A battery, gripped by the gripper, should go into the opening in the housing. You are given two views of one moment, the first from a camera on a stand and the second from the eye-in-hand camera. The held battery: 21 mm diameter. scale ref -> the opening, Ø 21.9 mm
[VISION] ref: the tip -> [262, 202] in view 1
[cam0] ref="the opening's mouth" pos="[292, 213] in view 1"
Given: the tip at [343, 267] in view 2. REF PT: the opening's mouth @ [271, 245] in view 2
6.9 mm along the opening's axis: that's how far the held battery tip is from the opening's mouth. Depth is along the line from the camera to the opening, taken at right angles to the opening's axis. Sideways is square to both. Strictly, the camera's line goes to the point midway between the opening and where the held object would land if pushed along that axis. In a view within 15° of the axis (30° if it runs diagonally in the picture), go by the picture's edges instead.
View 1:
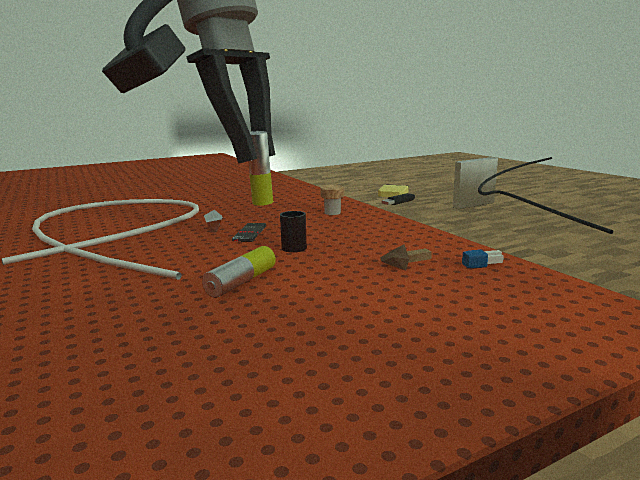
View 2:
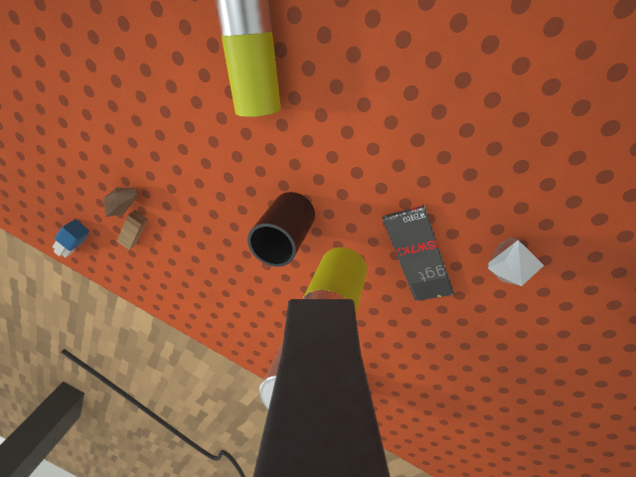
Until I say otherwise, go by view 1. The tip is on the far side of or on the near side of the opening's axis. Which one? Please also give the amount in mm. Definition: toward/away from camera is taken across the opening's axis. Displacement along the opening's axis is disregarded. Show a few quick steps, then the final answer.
View 1: tip at [262, 202], opening at [292, 213]
View 2: tip at [343, 267], opening at [271, 245]
Let g be the gap along the axis, d the offset away from view 1's camera, and s the offset to the right in view 1
s ≈ -28.8 mm
In view 1 it looks 12.4 mm out along the axis: 0.97 g + 0.25 d + 0.01 s = 12.4
In view 2 it looks 32.2 mm across the axis (right is positive): 0.94 d - 0.34 s = 32.2
Solving: g = 6.9 mm, d = 23.8 mm
Answer: 23.8 mm to the far side

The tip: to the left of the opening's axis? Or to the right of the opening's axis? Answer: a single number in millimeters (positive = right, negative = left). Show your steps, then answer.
Tip at [262, 202], opening at [292, 213]
Gap along the axis ≈ 6.9 mm
Pushed straight in, it lands at [263, 209]
Its miss has a component of 29.2 px left
Scale that way ≈ 1.01 px/mm
Offset = 29.2 / 1.01 = 28.9 mm
Answer: -28.9

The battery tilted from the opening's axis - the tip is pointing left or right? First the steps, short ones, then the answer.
Tip at [262, 202]
50 mm back along its center line: [258, 153]
If it were straight, that would be at [259, 152]
The difference has a component of 1.8 px left
At about 1.03 px/mm, that's 1.8 / 1.03 = 1.7 mm
Its back end leans asin(1.7 / 50) = 2° that way, so its tip points right
Answer: Right

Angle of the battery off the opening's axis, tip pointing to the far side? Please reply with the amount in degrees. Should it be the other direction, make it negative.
3
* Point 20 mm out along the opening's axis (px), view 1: [291, 193]
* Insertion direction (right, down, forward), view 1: [0.02, 0.95, 0.30]
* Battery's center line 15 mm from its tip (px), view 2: [336, 287]
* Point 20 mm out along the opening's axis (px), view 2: [254, 270]
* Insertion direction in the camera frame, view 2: [0.26, -0.53, 0.81]
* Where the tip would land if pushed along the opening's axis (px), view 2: [346, 258]
